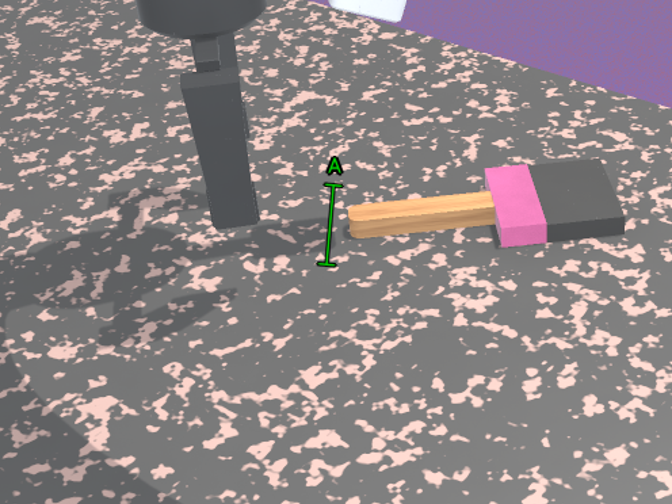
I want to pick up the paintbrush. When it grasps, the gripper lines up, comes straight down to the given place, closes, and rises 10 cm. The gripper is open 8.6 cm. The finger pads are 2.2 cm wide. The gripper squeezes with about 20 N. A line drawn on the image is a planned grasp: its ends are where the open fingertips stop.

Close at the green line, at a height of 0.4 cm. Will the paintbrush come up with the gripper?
No.
